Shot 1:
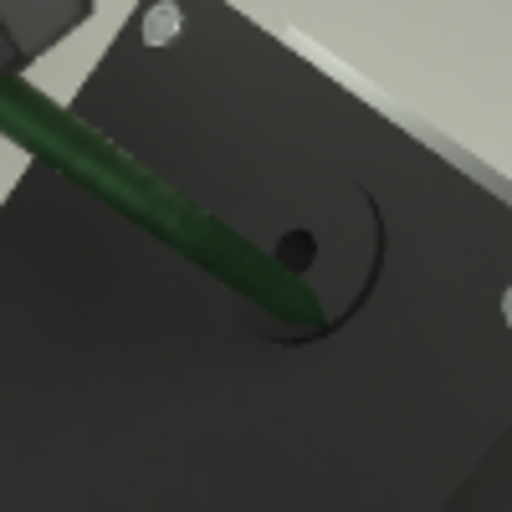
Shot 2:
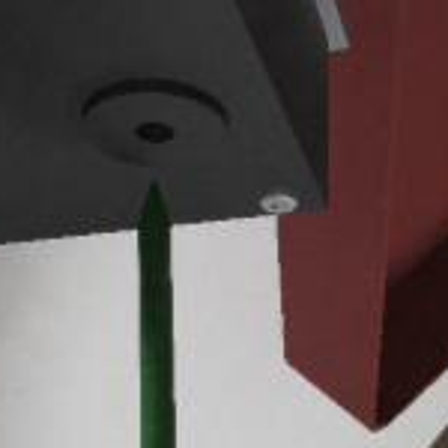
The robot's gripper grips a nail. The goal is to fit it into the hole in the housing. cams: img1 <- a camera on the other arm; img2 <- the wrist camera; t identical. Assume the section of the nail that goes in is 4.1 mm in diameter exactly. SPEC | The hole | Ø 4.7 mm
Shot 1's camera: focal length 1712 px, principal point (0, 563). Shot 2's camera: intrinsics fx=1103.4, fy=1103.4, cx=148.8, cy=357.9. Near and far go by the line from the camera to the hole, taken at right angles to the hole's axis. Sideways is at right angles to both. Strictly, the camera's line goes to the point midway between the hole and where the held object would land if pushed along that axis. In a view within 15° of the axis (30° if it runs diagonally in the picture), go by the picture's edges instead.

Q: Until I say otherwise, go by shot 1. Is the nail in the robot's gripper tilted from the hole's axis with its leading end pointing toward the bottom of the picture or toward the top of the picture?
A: Down
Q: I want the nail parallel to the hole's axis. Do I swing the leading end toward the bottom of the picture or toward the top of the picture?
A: Up
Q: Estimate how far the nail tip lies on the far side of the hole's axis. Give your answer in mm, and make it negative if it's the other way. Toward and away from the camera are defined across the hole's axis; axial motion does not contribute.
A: -7.8
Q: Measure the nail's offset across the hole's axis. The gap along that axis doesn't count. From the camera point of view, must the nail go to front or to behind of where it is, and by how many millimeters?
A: To behind, 7.8 mm
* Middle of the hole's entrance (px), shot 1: (294, 252)
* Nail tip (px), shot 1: (324, 323)
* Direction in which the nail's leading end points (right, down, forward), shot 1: [0.57, 0.18, 0.80]
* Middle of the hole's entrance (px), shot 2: (154, 132)
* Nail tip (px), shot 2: (153, 181)
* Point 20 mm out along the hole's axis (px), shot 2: (145, 291)
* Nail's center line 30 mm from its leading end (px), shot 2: (157, 413)
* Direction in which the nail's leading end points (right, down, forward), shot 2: [-0.02, -0.94, 0.33]
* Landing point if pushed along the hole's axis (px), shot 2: (154, 169)
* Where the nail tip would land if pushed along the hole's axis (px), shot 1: (332, 327)
